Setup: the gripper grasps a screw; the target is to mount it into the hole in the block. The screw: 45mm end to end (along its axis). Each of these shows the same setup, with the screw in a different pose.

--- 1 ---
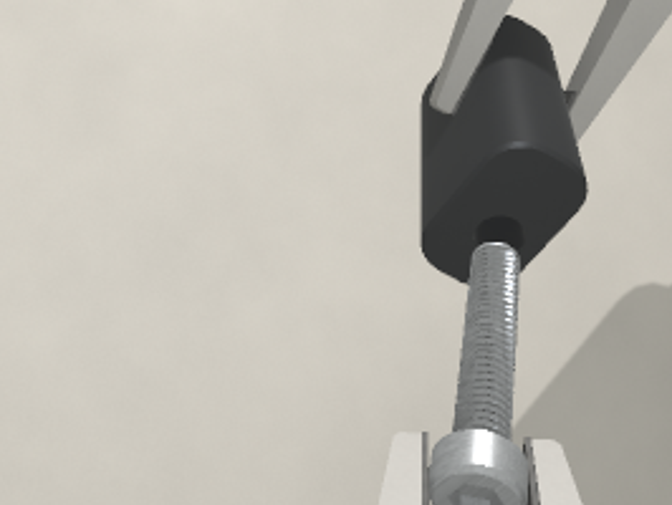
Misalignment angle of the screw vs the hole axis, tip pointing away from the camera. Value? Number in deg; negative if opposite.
-1.0

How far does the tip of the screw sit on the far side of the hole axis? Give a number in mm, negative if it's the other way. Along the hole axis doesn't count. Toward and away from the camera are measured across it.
-7.1

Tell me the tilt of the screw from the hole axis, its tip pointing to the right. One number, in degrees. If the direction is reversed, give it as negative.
+7.0

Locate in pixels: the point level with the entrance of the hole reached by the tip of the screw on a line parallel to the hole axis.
(490, 205)

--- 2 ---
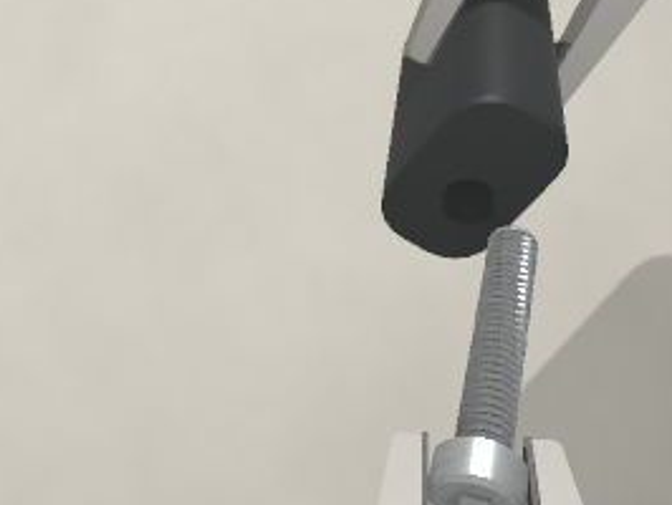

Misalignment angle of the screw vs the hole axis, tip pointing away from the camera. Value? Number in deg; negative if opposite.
-6.0

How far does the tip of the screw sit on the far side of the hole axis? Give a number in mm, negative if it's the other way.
+6.6

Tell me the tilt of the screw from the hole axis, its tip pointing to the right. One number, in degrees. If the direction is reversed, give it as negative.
+7.8

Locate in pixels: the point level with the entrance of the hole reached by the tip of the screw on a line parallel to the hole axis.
(513, 235)

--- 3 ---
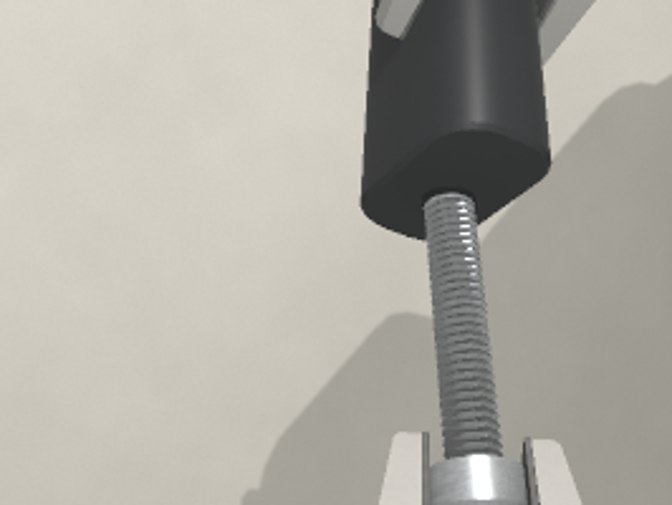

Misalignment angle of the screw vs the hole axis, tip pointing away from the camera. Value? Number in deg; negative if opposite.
-2.5

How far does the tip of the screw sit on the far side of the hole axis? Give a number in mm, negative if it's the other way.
-1.6

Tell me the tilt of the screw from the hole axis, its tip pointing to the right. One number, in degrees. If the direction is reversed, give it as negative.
-4.3

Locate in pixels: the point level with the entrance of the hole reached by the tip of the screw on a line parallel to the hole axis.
(448, 197)
